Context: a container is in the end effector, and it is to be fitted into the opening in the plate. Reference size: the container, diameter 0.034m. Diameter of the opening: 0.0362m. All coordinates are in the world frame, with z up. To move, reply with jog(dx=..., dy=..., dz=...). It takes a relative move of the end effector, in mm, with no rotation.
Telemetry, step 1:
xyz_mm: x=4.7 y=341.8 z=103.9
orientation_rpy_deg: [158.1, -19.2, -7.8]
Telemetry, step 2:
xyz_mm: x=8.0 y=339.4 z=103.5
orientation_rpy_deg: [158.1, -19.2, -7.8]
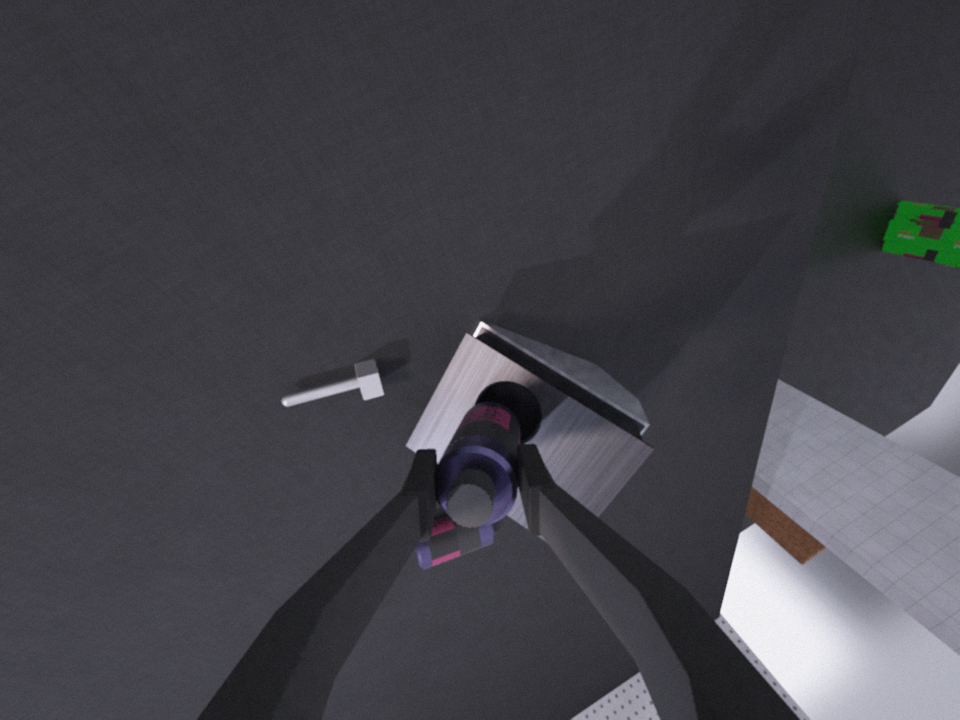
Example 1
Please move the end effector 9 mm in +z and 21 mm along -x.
jog(dx=-21.0, dy=0.0, dz=9.0)
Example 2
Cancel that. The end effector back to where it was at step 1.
jog(dx=-3.3, dy=2.4, dz=0.4)
